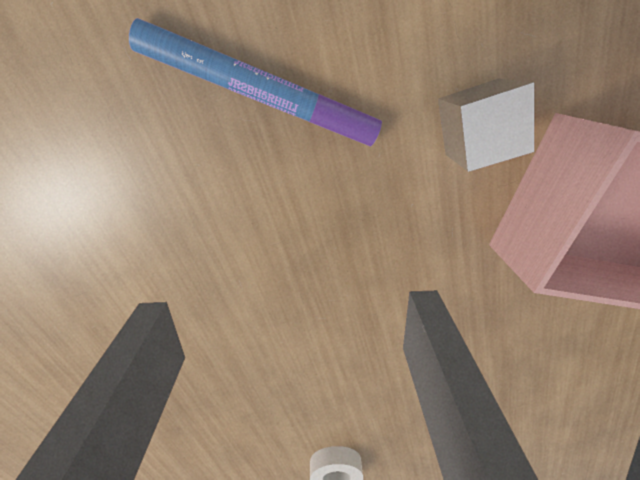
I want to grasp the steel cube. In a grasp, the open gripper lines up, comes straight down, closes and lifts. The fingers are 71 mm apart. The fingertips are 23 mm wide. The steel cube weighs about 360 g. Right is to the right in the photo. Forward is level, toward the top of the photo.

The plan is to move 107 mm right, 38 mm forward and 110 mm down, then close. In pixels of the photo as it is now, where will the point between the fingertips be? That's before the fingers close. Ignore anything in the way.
(493, 129)

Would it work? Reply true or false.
true
